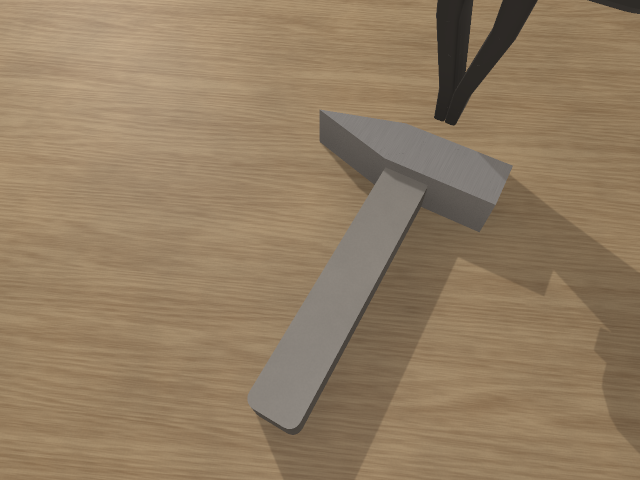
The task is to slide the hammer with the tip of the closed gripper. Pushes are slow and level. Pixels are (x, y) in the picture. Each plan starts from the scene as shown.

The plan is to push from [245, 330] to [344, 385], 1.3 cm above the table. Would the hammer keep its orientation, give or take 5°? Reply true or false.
false

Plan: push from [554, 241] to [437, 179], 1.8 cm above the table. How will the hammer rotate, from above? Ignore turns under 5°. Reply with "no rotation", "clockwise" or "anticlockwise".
no rotation

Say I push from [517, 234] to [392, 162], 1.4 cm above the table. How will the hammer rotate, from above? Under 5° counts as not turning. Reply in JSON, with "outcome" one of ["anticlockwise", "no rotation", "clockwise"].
{"outcome": "no rotation"}

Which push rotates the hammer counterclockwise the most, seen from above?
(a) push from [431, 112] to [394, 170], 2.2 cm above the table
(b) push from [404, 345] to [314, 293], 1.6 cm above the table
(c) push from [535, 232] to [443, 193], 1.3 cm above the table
(a)

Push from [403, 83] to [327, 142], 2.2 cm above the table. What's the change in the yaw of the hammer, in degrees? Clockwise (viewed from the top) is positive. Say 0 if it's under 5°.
-25

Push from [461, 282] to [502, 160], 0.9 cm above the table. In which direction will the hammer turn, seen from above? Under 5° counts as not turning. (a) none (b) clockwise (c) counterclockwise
c

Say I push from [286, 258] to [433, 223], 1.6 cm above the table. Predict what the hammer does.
It slides, and turns counterclockwise by about 50° (seen from above).

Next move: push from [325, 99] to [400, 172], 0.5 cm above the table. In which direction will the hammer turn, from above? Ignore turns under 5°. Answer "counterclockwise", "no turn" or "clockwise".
counterclockwise
